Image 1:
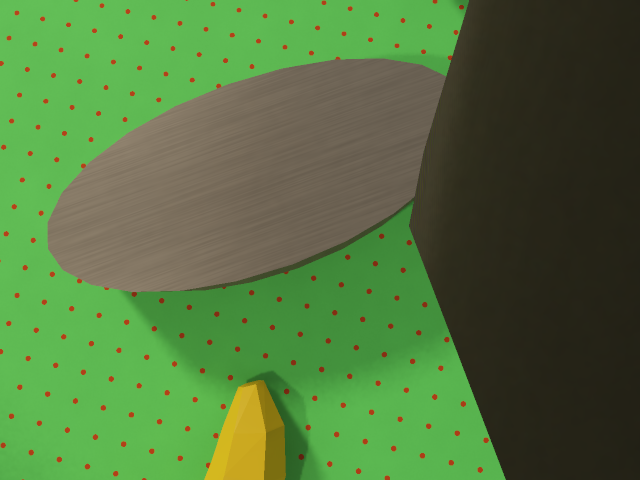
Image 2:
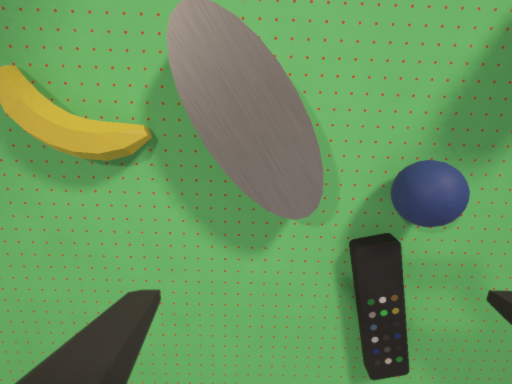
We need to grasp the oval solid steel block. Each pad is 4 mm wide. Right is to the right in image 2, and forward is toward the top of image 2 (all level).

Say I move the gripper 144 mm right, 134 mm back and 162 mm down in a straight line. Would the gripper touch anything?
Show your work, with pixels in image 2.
Path of the gripper's tip: (325, 294) to (421, 308)
Height above the table: 193 mm to 30 mm
Nothing is in the way.
Answer: No
